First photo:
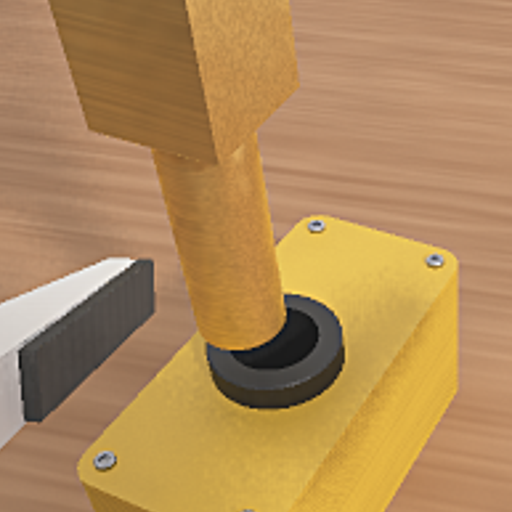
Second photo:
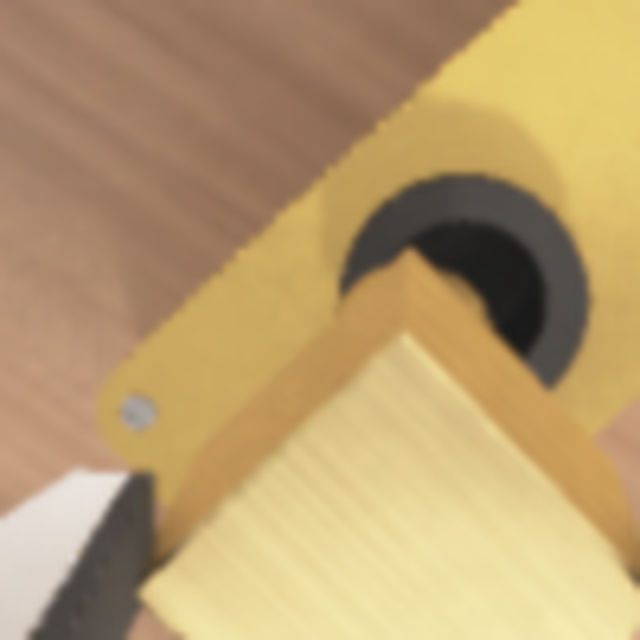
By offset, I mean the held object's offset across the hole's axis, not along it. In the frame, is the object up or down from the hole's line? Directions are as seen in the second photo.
It's down from the line in the frame.
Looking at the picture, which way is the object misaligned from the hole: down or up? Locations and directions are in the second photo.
Down
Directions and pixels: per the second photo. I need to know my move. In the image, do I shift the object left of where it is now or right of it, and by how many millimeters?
Right of it, 6.1 mm
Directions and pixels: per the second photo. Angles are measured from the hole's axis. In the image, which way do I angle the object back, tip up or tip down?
Tip down
